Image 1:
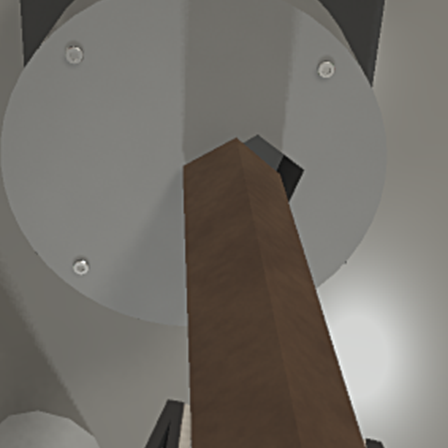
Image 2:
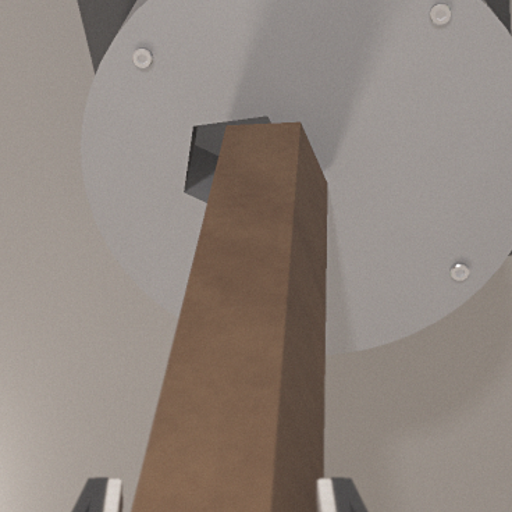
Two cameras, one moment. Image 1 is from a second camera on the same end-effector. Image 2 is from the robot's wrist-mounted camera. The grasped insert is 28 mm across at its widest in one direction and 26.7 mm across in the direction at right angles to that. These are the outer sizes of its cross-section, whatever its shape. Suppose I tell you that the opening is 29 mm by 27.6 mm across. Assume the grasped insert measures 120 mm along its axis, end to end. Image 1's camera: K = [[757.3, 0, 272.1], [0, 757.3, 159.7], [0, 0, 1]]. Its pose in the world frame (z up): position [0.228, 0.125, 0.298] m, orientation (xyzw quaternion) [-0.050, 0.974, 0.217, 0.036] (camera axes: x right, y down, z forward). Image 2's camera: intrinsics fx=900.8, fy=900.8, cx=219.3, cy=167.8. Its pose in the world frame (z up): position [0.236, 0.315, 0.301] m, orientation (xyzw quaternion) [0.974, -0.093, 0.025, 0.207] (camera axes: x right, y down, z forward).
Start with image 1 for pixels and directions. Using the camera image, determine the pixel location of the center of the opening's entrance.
[253, 182]

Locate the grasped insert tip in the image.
[229, 184]

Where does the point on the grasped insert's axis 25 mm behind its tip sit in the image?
[236, 226]

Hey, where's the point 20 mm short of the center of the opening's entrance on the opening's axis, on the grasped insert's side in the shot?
[257, 216]

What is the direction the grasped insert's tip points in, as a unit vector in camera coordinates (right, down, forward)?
[-0.12, -0.40, 0.91]

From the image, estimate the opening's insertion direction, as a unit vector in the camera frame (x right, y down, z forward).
[-0.07, -0.43, 0.90]

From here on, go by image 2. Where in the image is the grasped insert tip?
[267, 169]

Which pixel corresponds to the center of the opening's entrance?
[238, 167]

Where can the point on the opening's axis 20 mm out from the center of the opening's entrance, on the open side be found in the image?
[234, 205]

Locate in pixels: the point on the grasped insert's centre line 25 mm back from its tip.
[259, 223]

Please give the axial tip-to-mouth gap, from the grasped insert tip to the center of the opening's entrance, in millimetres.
2.5

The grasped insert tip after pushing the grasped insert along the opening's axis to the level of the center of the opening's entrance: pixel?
[267, 164]

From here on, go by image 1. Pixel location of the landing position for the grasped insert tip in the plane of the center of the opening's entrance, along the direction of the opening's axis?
[229, 180]

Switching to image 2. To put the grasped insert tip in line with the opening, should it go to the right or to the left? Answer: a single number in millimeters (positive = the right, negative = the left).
-6.9

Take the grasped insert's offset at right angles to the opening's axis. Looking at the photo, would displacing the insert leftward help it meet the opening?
Yes

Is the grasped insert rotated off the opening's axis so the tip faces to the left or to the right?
Right

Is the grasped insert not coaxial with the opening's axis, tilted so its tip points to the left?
No

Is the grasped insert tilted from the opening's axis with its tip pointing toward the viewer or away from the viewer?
Toward

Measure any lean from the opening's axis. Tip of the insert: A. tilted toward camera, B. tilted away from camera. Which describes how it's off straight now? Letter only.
A

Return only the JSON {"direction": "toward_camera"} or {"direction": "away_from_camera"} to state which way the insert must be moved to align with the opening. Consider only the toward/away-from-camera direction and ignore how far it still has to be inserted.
{"direction": "away_from_camera"}

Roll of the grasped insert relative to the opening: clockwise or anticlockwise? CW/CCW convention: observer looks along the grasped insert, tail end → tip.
Clockwise

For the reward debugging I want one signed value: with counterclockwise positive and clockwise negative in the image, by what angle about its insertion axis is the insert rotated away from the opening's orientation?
-4°

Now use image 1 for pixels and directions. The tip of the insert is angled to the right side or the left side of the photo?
It is angled to the left side.

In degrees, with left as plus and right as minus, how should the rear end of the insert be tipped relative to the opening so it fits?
+3°
